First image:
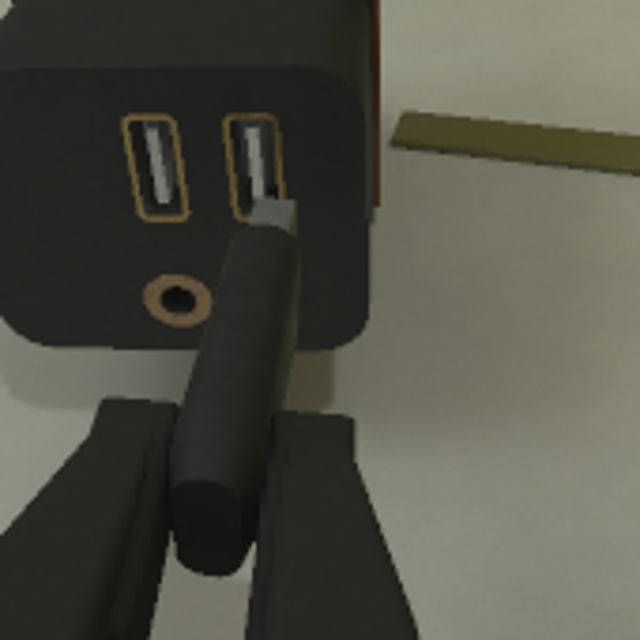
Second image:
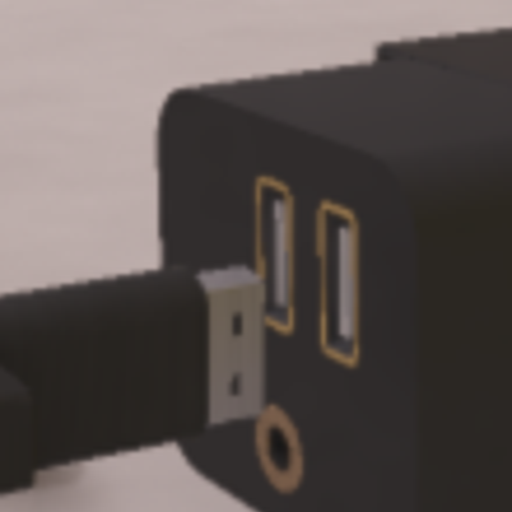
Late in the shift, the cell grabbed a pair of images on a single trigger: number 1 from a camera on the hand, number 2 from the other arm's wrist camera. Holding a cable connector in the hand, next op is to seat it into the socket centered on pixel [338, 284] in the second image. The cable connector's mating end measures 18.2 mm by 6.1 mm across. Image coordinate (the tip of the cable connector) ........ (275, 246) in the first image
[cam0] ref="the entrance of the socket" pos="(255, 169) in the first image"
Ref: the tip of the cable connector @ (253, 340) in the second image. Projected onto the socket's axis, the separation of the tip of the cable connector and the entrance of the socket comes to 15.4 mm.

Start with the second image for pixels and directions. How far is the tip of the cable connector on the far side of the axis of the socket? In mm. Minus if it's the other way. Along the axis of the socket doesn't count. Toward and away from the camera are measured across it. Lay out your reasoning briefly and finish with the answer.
The second image: leading end at (253, 340), socket at (338, 284)
The first image: leading end at (275, 246), socket at (255, 169)
Let g be the gap along the axis, d the offset away from the second image's camera, and s the offset downward in the second image
s ≈ 4.9 mm
In the second image it looks 11.7 mm out along the axis: 0.86 g + 0.51 d - 0.01 s = 11.7
In the first image it looks 5.2 mm across the axis (right is positive): -0.82 d + 0.57 s = 5.2
Solving: g = 15.4 mm, d = -2.9 mm
Final answer: -2.9
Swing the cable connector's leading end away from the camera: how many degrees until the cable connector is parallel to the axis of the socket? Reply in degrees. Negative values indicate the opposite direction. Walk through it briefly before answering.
Leading end at (253, 340)
30 mm back along its center line: (29, 382)
If it were straight, that would be at (35, 386)
The difference has a component of 5.0 px away from the camera
At about 3.13 px/mm, that's 5.0 / 3.13 = 1.6 mm
Its tail end leans asin(1.6 / 30) = 3° that way, so its leading end points toward the camera
Final answer: 3
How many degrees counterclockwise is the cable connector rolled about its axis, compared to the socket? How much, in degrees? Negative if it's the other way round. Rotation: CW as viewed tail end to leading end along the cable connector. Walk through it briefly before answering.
Across its leading end, its midline runs from (252, 407) to (255, 272)
Matched to the socket, that would run from (255, 409) to (252, 270)
So it's rolled about 5° clockwise
Final answer: -5
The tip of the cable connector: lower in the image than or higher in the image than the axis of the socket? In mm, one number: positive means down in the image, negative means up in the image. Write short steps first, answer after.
Leading end at (253, 340), socket at (338, 284)
Gap along the axis ≈ 15.4 mm
Pushed straight in, it lands at (357, 319)
Its miss has a component of 37.8 px down in the image
Scale that way ≈ 7.76 px/mm
Offset = 37.8 / 7.76 = 4.9 mm
Final answer: 4.9
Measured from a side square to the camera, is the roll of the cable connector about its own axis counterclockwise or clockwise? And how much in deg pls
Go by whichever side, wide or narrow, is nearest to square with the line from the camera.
26° clockwise
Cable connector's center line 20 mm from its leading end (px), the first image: (252, 342)
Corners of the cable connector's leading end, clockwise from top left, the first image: (255, 195), (297, 199), (293, 294), (254, 290)
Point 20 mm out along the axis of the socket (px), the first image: (239, 247)
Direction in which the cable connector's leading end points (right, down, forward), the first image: [0.13, -0.54, 0.83]
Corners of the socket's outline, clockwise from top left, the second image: (323, 207), (352, 219), (353, 360), (325, 346)
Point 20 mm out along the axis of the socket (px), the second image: (203, 311)
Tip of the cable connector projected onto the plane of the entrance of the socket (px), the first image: (283, 187)
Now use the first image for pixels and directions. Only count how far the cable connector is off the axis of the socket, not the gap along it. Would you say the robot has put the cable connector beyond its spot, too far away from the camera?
Yes
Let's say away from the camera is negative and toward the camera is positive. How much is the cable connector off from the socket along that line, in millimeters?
-2.5 mm
